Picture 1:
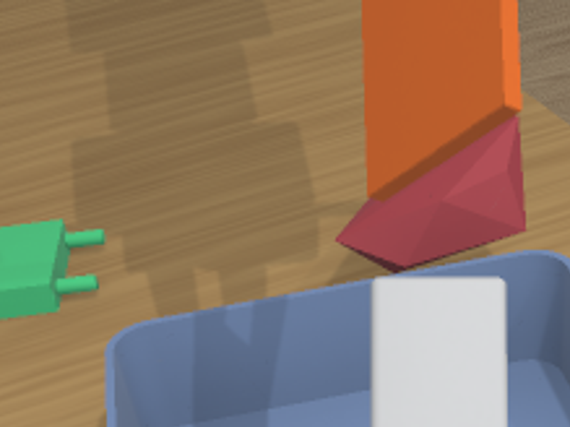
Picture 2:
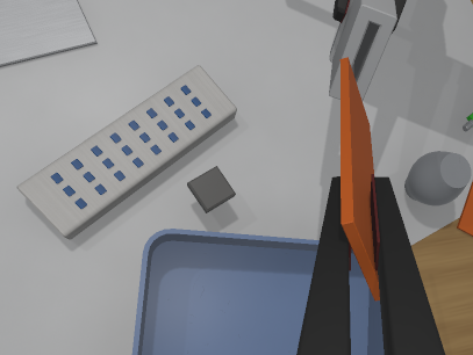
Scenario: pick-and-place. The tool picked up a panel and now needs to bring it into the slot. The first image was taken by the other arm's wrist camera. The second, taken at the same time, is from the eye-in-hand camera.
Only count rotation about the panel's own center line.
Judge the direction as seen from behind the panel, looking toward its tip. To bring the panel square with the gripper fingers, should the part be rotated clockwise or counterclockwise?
Clockwise
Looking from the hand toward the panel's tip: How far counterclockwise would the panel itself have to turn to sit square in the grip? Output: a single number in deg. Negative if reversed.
-18
